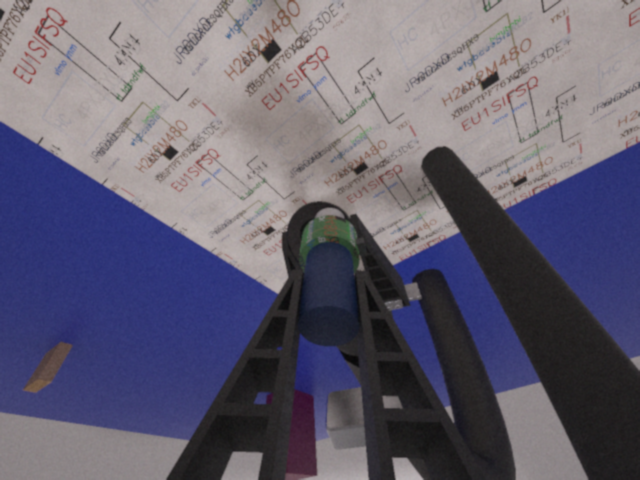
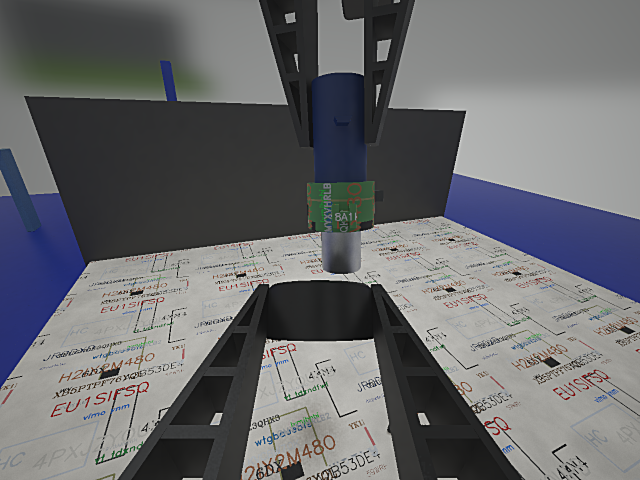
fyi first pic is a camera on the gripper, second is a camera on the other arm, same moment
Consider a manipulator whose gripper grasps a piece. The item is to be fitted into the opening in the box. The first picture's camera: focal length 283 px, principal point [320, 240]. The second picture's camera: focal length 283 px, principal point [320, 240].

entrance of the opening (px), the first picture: [314, 233]
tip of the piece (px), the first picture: [329, 220]
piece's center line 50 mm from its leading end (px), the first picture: [329, 271]
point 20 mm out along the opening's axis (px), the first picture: [309, 235]
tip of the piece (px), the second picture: [341, 267]
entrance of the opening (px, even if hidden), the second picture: [313, 287]
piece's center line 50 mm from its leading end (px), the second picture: [340, 163]
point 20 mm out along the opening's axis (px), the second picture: [314, 245]
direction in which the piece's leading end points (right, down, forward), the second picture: [0.03, 0.97, 0.22]
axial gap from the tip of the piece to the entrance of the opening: 10.2 mm
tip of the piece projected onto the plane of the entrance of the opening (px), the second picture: [341, 288]
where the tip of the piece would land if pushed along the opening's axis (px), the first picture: [331, 220]
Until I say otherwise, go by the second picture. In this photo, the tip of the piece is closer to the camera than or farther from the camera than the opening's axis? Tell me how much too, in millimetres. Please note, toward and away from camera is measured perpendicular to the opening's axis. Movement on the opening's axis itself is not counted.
farther, 6.2 mm
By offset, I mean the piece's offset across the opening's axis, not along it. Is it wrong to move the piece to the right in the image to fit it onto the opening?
Yes
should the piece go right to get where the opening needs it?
no
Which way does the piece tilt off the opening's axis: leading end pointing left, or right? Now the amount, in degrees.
right, 1°
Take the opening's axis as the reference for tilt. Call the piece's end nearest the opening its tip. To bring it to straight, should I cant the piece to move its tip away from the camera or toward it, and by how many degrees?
Tip toward the camera, 29°
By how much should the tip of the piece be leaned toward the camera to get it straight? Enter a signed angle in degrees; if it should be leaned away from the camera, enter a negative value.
29°
